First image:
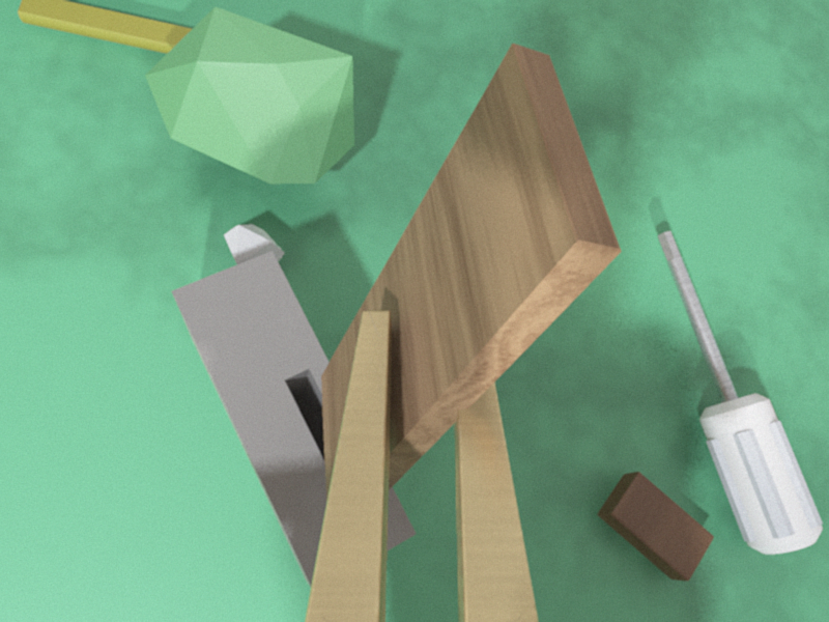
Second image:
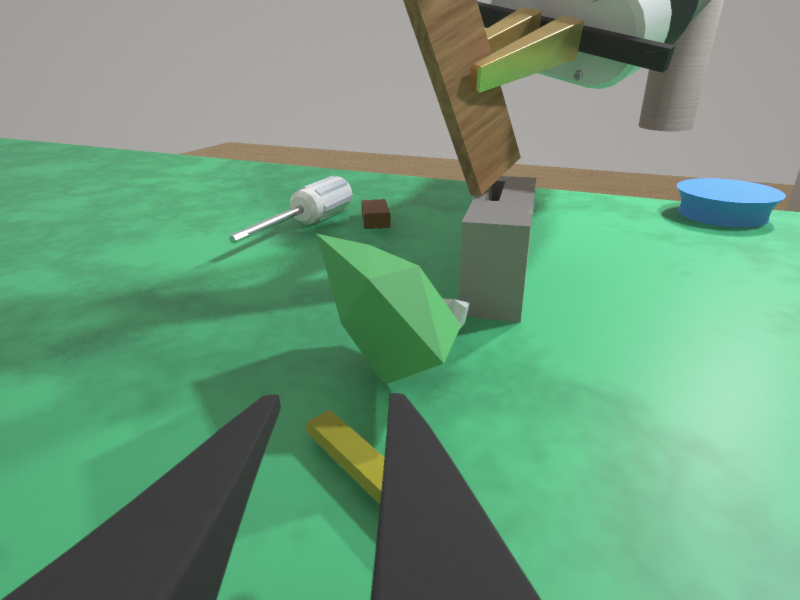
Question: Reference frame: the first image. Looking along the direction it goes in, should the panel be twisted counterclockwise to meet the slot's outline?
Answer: Yes.
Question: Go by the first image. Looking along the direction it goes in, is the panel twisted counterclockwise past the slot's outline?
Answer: No.
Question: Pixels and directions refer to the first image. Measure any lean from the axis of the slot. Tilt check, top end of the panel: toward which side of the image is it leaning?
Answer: Right
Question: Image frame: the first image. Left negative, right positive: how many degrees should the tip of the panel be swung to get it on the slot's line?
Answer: 11.9°
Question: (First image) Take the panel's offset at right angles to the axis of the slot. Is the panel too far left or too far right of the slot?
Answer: right
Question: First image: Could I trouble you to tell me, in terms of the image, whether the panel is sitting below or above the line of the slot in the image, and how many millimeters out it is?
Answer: Below, 1.8 mm
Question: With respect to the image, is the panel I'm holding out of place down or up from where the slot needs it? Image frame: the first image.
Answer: down
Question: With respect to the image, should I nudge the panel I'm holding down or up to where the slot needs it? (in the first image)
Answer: up
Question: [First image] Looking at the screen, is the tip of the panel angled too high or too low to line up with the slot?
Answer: Too low
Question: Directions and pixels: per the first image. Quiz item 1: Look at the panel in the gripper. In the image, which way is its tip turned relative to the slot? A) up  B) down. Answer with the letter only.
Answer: B
